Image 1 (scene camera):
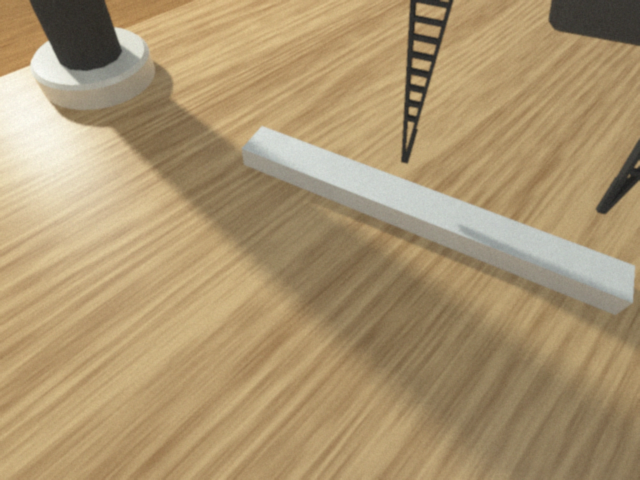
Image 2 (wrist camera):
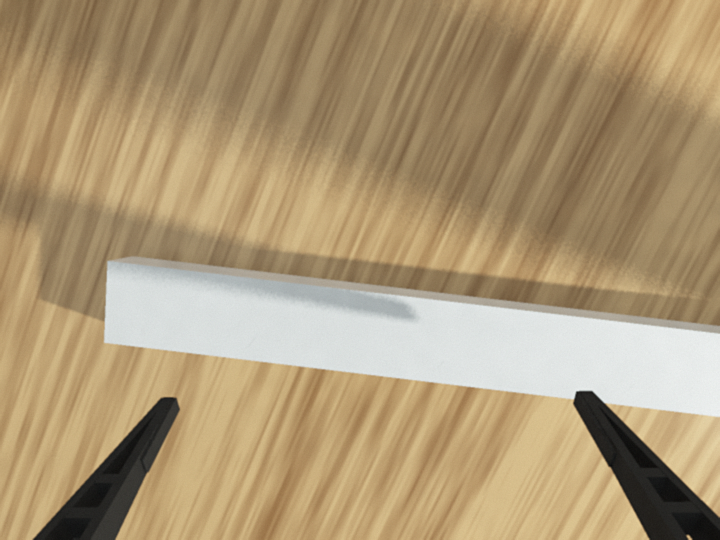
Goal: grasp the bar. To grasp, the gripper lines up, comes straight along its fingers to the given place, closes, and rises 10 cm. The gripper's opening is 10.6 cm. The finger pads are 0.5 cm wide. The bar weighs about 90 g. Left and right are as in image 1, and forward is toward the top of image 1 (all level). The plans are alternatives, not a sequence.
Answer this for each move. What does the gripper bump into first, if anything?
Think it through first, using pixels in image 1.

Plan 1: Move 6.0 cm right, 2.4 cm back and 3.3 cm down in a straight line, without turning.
Path of the gripper's tip: (498, 185) to (584, 255)
Height above the table: 3.8 cm to 0.5 cm
After 4.9 cm, a finger hits the bar at (464, 206).
Answer: The bar

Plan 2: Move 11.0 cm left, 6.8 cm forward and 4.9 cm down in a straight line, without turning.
Path of the gripper's tip: (498, 185) to (308, 160)
Height above the table: 3.8 cm to -1.1 cm
After 6.4 cm, a finger hits the bar at (318, 149).
Answer: The bar
